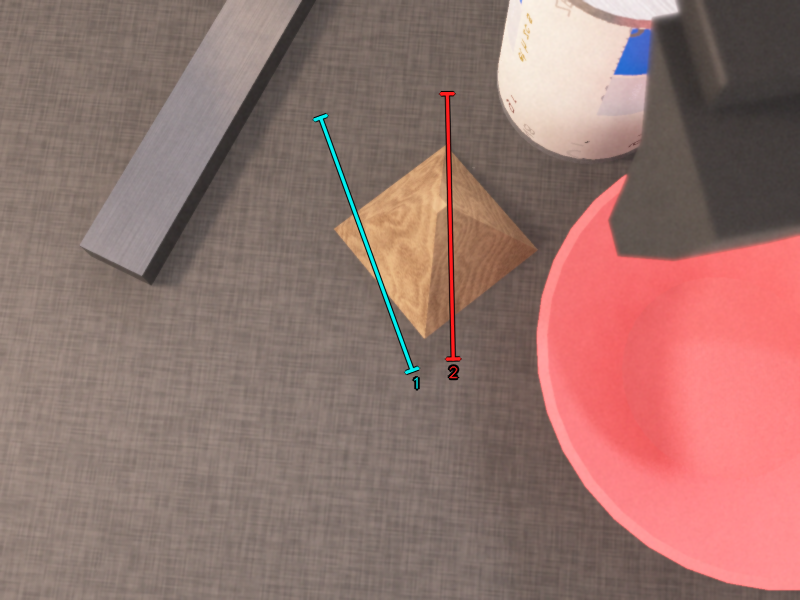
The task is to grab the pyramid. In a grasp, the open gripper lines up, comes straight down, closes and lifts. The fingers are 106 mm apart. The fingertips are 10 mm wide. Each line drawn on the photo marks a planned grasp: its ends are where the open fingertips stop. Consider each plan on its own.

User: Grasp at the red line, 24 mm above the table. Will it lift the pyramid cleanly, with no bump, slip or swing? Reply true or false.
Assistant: false

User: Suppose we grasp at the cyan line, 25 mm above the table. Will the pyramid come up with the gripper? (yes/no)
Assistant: no
